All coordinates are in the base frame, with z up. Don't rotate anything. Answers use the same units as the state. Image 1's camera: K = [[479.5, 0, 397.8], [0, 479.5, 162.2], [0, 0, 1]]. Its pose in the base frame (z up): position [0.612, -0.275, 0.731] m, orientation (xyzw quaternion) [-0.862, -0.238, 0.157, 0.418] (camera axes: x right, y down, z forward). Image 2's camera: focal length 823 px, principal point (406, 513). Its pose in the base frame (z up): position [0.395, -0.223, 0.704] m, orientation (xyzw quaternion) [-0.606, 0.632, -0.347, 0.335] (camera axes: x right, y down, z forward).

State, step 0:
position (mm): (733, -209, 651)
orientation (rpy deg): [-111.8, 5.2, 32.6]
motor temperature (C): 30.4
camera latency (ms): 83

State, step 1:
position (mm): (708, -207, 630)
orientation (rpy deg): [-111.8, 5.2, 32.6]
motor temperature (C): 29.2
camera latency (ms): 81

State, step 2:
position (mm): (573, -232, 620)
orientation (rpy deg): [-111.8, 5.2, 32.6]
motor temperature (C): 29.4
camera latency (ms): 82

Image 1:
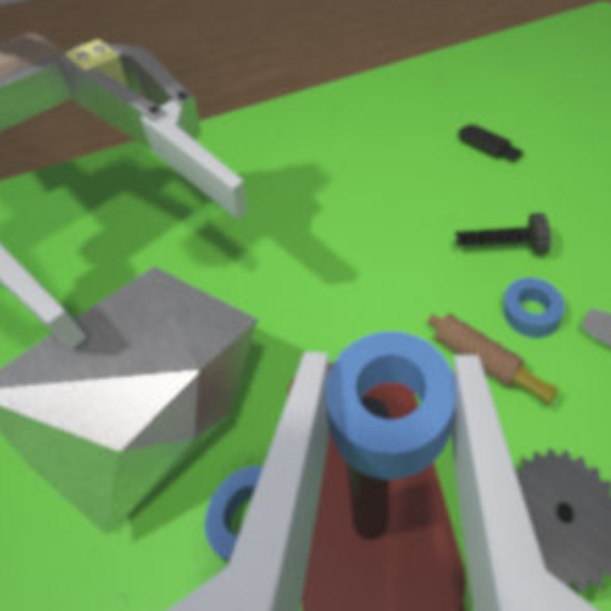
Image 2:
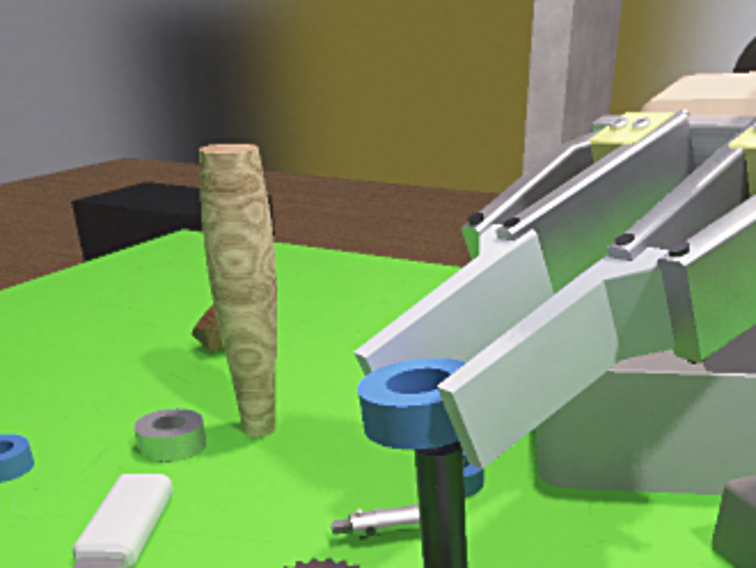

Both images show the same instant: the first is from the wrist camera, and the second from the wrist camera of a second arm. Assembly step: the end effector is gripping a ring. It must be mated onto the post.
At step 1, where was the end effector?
(708, -207, 630)
